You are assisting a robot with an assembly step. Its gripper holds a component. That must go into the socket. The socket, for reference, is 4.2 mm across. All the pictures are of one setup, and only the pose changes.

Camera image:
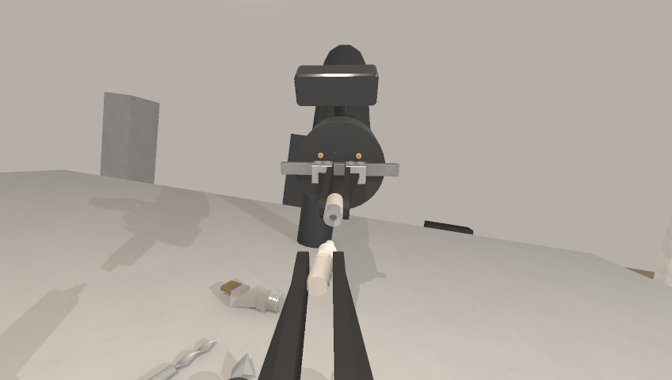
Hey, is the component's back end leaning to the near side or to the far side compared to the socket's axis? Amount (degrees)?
3.7° to the near side
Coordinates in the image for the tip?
(329, 244)
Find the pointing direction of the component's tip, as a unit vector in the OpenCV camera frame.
[0.13, -0.24, 0.96]

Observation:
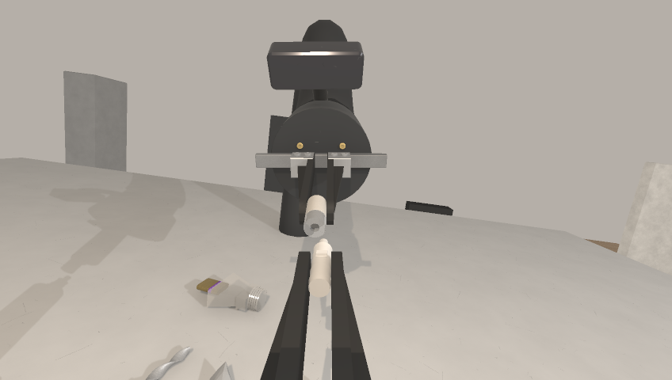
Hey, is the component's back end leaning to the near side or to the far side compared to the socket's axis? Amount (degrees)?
5.3° to the near side
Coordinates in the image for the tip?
(323, 242)
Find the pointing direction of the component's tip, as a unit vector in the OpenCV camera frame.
[0.02, -0.29, 0.96]

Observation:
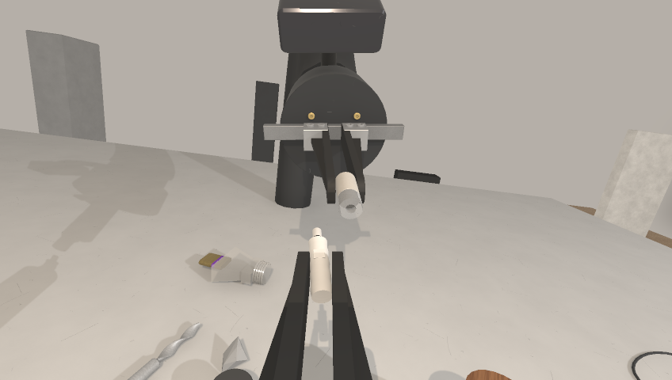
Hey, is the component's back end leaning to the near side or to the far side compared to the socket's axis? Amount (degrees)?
6.9° to the far side
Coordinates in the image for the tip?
(316, 230)
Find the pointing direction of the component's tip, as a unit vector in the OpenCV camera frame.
[-0.09, -0.57, 0.82]

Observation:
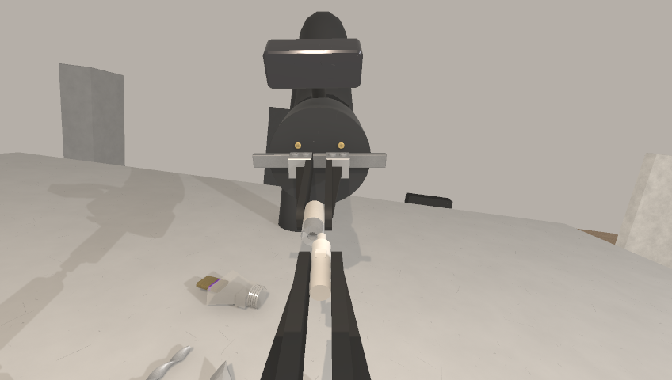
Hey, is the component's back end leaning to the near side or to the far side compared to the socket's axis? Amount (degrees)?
1.9° to the far side
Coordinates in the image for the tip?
(321, 236)
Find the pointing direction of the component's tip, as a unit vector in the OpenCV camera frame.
[-0.01, -0.43, 0.90]

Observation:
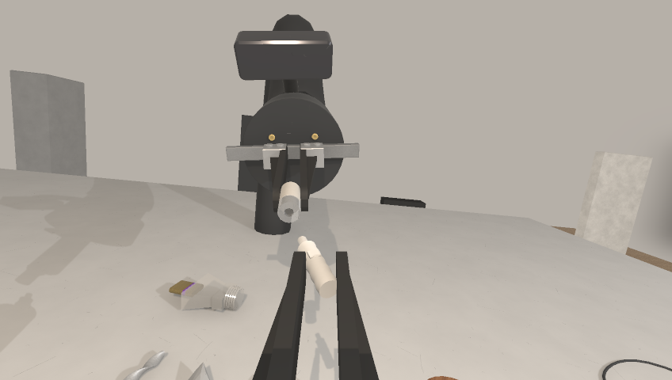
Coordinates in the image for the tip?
(301, 239)
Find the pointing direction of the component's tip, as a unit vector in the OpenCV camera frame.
[-0.36, -0.36, 0.86]

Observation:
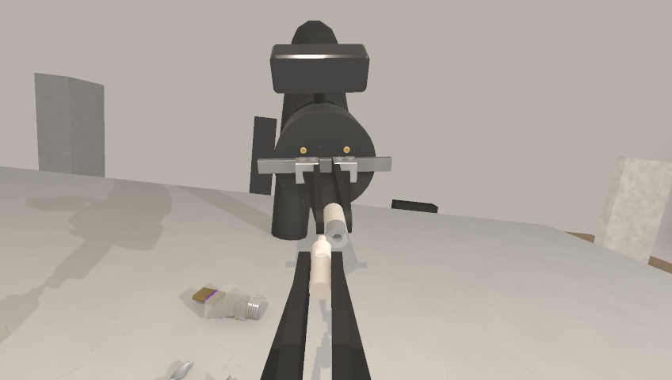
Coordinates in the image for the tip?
(322, 238)
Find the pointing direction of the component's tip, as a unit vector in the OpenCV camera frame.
[0.00, -0.37, 0.93]

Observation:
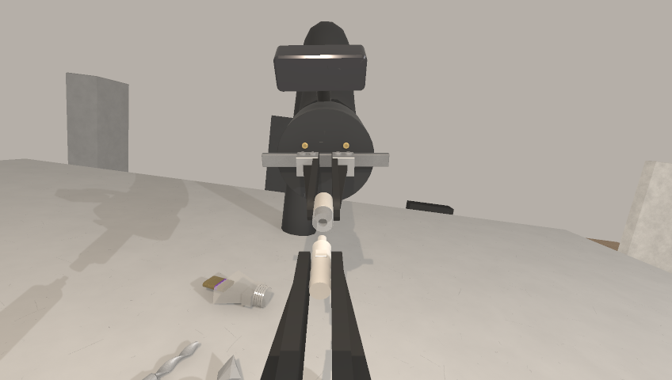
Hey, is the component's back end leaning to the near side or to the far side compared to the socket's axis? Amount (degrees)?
0.0°
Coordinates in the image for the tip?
(322, 238)
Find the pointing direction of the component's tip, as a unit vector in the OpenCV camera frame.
[0.00, -0.37, 0.93]

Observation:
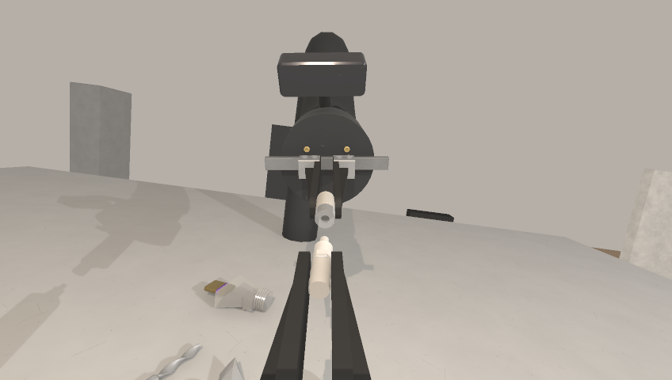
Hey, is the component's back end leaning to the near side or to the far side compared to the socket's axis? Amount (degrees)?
0.3° to the far side
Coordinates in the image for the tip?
(324, 239)
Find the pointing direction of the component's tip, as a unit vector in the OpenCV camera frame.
[0.04, -0.35, 0.94]
